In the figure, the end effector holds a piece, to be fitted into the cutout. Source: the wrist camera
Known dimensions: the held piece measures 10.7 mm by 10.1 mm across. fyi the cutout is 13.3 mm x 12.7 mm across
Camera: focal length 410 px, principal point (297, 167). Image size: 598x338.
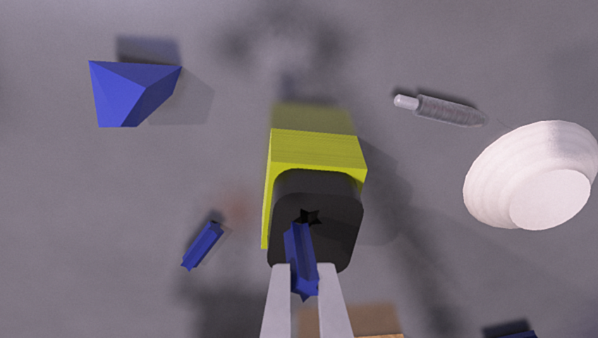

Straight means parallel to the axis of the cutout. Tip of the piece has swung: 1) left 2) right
1
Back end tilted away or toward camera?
toward
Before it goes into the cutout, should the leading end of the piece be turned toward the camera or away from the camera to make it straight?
toward
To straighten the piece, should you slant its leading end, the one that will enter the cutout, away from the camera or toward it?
toward
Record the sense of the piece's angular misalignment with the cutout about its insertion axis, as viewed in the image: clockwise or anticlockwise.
clockwise
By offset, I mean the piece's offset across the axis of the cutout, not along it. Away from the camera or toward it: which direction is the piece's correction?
Away from the camera.
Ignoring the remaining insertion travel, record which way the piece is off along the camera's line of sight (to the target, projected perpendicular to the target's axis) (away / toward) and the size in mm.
Toward, 3.7 mm
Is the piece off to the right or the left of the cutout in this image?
The left
